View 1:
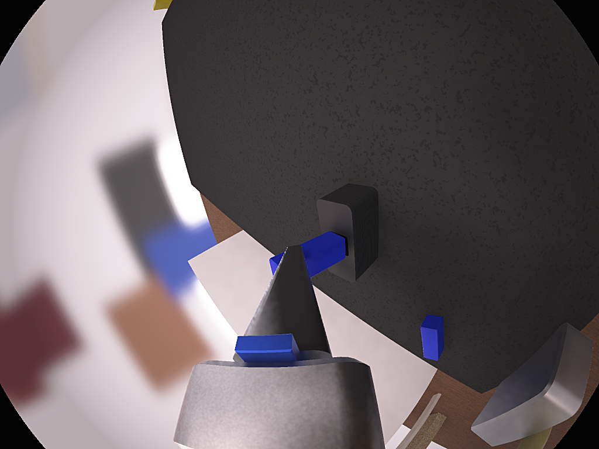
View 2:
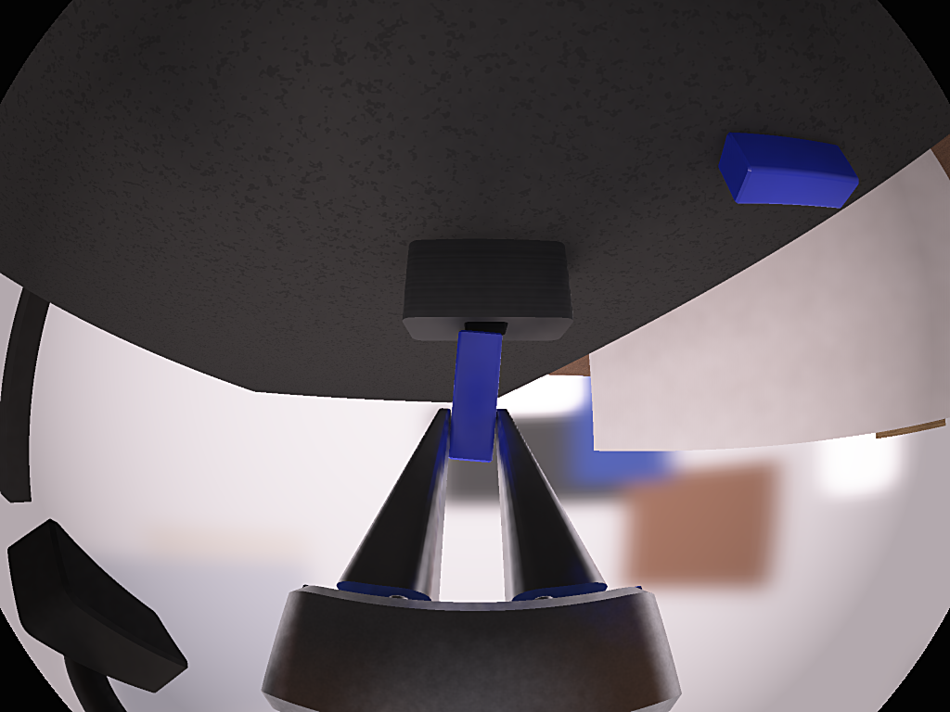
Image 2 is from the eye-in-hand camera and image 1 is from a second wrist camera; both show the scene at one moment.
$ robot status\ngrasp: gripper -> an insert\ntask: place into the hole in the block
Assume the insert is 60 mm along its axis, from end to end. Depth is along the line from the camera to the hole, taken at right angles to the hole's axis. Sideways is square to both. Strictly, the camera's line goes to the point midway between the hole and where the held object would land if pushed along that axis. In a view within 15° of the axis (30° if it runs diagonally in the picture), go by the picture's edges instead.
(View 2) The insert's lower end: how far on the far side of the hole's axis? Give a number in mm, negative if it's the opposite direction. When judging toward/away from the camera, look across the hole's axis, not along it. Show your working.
View 2: tip at (480, 334), hole at (485, 328)
View 1: tip at (337, 244), hole at (338, 243)
Let g be the gap along the axis, d the offset away from view 2's camera, and s the offset to the right in view 2
s ≈ -2.6 mm
In view 2 it looks 3.0 mm out along the axis: 0.95 g + 0.32 d = 3.0
In view 1 it looks -0.1 mm across the axis (down is positive): -0.7 d + 0.71 s = -0.1
Solving: g = 4.0 mm, d = -2.5 mm
=> -2.5
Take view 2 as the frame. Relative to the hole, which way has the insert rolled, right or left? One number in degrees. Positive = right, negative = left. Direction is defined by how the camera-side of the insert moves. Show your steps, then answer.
Across its tip, its midline runs from (461, 333) to (499, 336)
Matched to the hole, that would run from (461, 333) to (499, 336)
So it's rolled about 0°
=> 0
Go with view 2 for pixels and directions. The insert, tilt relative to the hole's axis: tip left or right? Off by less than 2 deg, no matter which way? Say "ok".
right
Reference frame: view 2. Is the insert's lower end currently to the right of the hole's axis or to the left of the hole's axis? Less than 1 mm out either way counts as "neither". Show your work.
Tip at (480, 334), hole at (485, 328)
Gap along the axis ≈ 4.0 mm
Pushed straight in, it lands at (480, 327)
Its miss has a component of 5.3 px left
Scale that way ≈ 2.0 px/mm
Offset = 5.3 / 2.0 = 2.6 mm
=> left
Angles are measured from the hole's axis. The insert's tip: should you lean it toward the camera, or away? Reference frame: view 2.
away
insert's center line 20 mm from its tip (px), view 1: (319, 253)
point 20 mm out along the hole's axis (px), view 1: (323, 255)
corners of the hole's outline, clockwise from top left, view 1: (328, 230), (347, 236), (348, 256), (330, 249)
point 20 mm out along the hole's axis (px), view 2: (486, 367)
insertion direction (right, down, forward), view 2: [0.00, -0.97, 0.24]
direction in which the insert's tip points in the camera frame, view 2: [0.08, -0.99, 0.11]
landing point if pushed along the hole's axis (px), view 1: (340, 241)
